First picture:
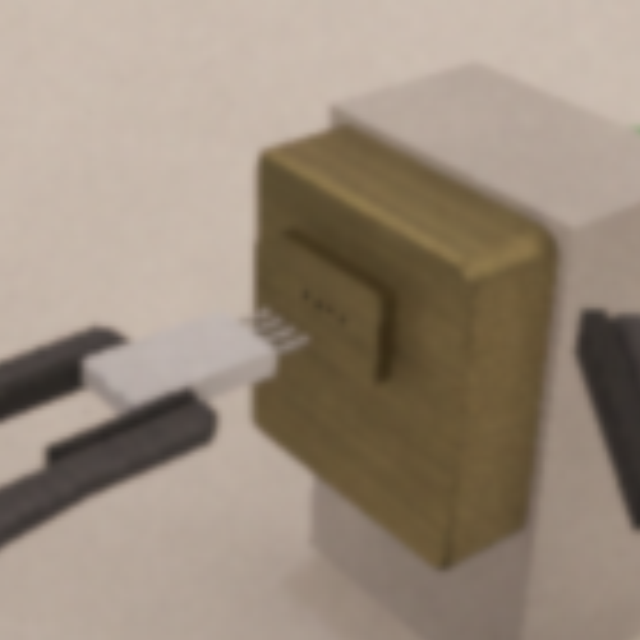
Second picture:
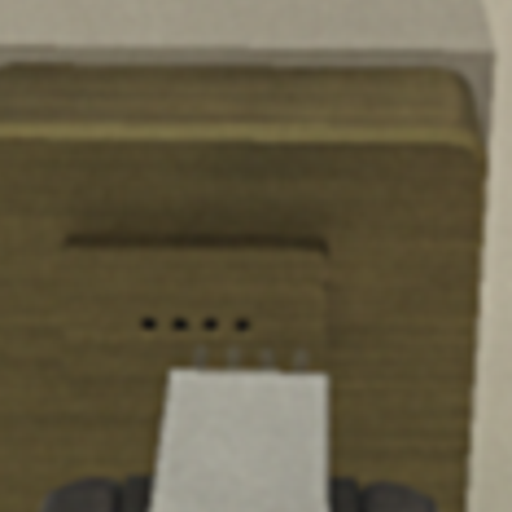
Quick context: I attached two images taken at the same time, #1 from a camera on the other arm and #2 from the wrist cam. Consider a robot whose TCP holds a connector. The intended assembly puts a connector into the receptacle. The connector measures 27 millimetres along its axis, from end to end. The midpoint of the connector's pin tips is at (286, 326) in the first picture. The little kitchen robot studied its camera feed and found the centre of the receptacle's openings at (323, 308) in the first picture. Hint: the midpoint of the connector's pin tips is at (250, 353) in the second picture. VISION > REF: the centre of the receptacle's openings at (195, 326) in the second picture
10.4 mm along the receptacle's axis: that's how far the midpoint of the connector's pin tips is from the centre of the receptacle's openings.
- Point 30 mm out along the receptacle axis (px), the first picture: (134, 380)
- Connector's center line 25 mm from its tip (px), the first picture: (119, 390)
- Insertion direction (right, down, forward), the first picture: [0.80, -0.25, 0.54]
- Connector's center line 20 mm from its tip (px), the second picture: (241, 502)
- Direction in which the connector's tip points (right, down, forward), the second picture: [-0.01, -0.48, 0.88]
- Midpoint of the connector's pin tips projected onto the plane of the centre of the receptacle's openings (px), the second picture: (254, 290)
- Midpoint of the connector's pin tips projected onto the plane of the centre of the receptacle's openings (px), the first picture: (349, 302)
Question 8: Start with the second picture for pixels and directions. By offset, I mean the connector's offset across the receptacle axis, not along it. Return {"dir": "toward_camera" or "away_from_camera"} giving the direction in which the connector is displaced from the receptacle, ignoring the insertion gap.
{"dir": "toward_camera"}
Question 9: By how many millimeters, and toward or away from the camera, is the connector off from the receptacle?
3.8 mm toward the camera.
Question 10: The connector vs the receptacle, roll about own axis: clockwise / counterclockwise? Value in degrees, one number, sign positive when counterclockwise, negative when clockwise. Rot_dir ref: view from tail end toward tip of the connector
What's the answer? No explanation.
-1
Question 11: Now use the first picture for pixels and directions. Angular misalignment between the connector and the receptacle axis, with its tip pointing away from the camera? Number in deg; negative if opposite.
0
